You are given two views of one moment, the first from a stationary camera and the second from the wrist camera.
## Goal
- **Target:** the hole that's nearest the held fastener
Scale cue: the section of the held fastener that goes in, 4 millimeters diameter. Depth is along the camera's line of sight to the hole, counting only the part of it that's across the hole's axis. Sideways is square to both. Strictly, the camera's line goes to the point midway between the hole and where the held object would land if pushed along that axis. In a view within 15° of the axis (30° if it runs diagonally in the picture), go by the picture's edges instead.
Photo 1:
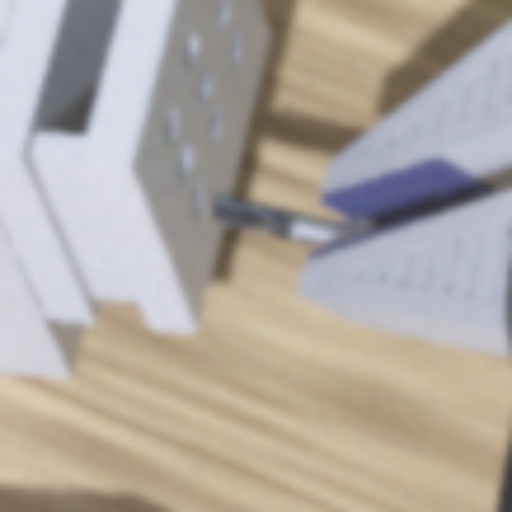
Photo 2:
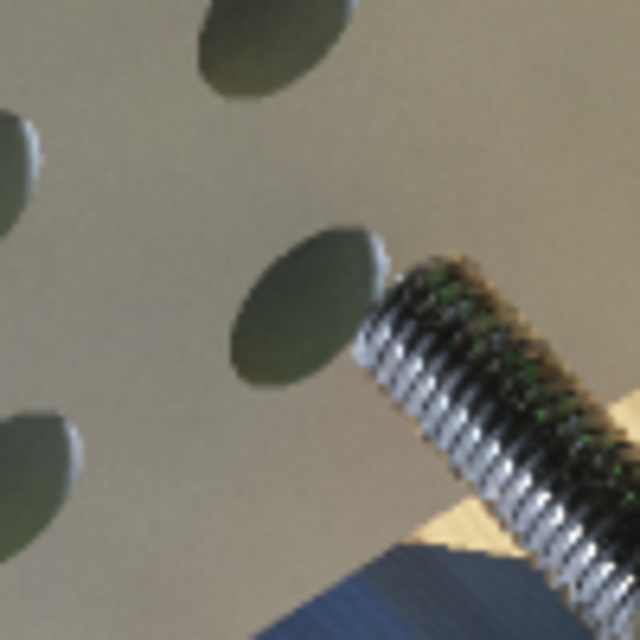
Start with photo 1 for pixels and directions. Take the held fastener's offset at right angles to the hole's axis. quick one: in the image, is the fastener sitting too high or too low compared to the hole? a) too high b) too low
b
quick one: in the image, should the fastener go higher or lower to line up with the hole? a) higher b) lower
a
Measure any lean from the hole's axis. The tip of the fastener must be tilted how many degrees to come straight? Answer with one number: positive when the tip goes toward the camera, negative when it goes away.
+4°
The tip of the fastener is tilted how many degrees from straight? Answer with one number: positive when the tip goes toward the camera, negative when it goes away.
-4°
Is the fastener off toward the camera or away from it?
away
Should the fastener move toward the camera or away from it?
toward
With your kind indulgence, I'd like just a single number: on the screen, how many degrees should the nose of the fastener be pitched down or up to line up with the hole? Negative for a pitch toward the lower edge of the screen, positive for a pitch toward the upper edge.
-7°
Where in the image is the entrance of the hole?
(197, 198)
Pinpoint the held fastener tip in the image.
(214, 206)
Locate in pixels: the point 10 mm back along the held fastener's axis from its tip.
(289, 224)
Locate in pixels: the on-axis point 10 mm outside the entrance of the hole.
(276, 206)
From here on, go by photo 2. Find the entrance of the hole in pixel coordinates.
(308, 307)
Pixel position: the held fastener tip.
(412, 309)
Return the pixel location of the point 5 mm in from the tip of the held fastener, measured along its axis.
(529, 441)
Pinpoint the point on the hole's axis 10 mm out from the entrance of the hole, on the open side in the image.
(544, 540)
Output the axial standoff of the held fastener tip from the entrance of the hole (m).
0.0018
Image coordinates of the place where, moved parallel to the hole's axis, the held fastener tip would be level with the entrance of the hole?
(370, 268)
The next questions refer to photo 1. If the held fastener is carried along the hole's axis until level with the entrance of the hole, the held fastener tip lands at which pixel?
(200, 205)
